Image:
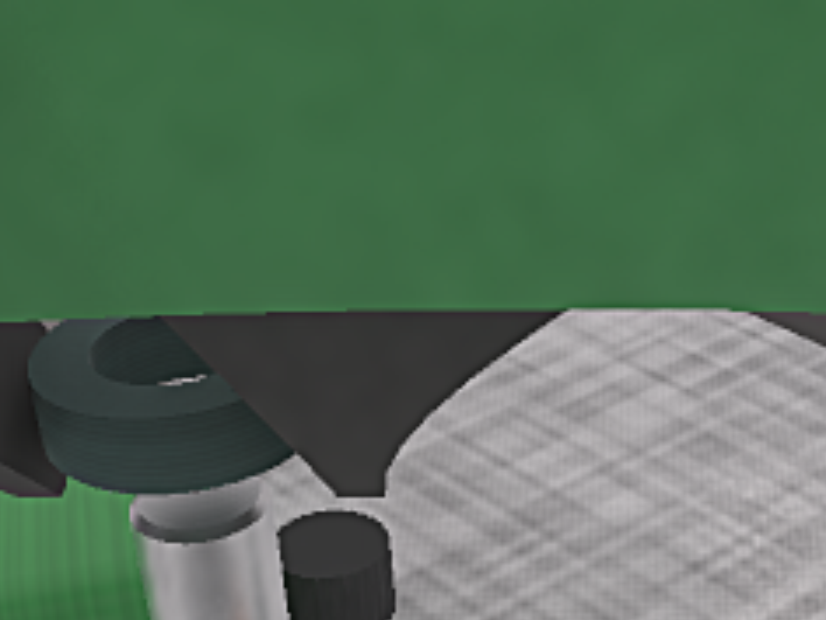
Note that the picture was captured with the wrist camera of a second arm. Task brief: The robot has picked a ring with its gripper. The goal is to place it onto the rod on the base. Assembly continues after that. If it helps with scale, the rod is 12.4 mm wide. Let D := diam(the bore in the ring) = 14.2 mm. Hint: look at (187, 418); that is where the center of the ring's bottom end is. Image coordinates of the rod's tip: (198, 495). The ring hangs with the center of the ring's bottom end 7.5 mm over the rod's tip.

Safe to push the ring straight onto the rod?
Yes. It's lined up and straight, so guide it straight on.
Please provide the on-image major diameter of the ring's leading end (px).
291 px
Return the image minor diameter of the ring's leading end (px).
141 px
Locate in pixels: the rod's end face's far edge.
(193, 464)
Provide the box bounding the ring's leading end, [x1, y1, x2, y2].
[44, 349, 331, 497]
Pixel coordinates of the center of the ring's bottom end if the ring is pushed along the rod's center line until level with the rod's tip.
(200, 493)
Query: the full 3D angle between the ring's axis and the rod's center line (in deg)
0 deg
